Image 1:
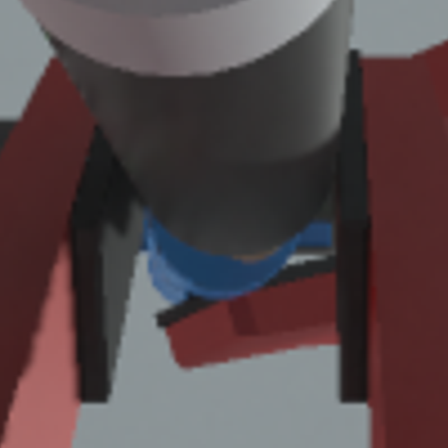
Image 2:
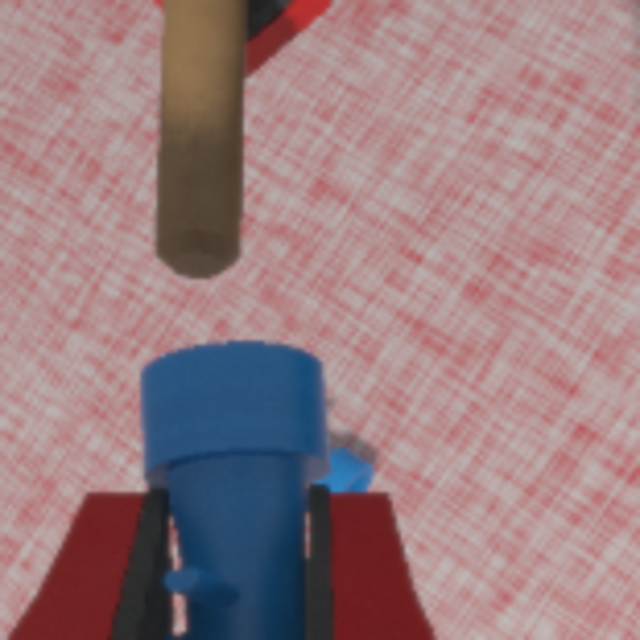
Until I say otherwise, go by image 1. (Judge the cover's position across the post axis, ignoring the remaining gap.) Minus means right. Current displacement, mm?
2 mm
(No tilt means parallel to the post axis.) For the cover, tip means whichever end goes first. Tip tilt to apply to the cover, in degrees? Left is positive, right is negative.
+7.0°
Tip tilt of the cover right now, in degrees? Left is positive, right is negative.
-7.0°
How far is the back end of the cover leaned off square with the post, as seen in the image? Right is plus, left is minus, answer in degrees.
-7.0°
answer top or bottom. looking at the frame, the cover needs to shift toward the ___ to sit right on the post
bottom
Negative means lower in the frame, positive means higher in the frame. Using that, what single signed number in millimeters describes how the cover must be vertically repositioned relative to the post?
-2 mm
